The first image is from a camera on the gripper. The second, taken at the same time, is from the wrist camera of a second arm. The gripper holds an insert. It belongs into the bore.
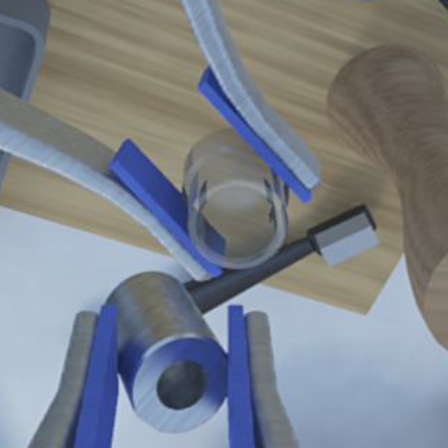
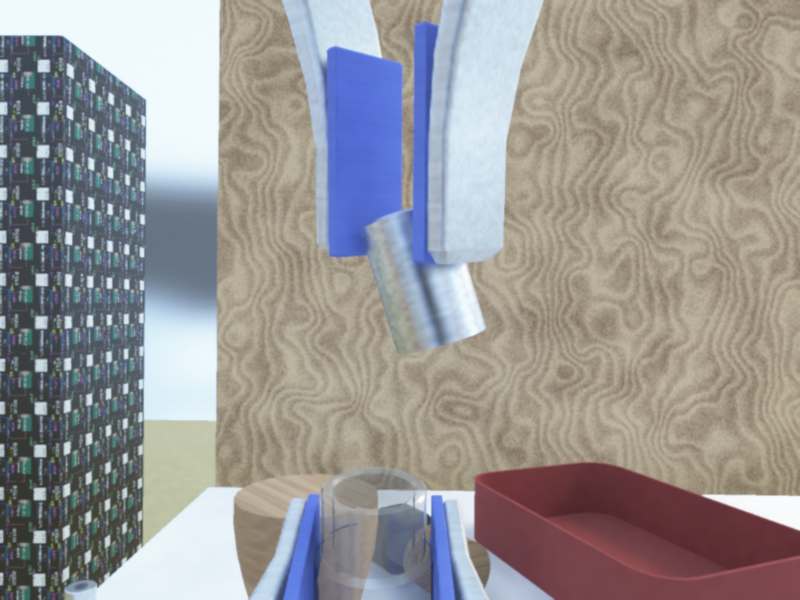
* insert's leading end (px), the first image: [146, 314]
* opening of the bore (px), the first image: [238, 225]
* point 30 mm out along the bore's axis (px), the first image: [245, 314]
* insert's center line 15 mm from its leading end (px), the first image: [170, 361]
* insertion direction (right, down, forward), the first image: [0.00, -0.27, 0.96]
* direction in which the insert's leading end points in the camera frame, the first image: [-0.30, -0.15, 0.94]
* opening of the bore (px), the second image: [373, 487]
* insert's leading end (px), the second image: [441, 340]
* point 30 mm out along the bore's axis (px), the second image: [373, 332]
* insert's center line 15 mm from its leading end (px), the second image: [414, 253]
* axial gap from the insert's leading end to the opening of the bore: 31.0 mm
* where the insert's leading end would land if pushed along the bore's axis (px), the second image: [438, 517]
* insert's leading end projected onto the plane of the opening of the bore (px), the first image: [156, 222]
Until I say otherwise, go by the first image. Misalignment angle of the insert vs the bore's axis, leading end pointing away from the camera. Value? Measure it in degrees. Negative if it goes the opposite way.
7
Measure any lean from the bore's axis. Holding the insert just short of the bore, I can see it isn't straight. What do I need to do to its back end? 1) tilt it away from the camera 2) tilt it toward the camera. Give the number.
1
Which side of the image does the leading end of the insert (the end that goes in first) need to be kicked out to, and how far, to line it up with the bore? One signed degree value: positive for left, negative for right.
-17°
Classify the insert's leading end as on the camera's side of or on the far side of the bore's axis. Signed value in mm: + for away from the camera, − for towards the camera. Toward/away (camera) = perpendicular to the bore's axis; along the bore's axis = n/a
-0.4
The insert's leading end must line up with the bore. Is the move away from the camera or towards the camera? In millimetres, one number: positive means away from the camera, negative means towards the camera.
0.4
